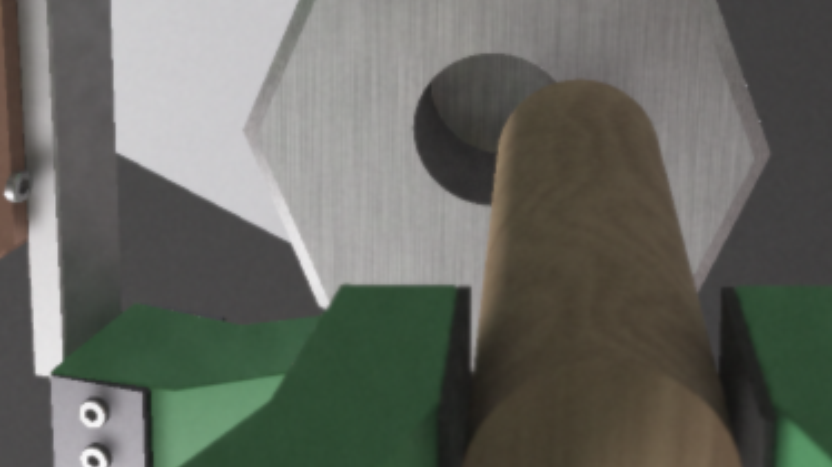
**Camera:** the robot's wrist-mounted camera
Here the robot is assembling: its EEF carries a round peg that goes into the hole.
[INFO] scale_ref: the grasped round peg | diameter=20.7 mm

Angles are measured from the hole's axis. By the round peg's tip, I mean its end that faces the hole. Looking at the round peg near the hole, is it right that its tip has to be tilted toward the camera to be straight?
Yes

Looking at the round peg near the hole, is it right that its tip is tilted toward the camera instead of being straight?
No

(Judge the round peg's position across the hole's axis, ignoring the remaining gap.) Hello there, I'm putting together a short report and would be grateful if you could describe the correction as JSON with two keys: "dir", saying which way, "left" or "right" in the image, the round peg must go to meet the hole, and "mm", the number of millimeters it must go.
{"dir": "left", "mm": 12}

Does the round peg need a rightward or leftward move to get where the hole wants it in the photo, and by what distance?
Leftward, 12 mm

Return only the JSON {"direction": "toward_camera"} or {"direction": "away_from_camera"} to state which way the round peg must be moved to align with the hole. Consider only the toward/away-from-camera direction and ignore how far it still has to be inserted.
{"direction": "away_from_camera"}

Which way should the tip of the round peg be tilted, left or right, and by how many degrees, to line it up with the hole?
Right, 1.6 degrees
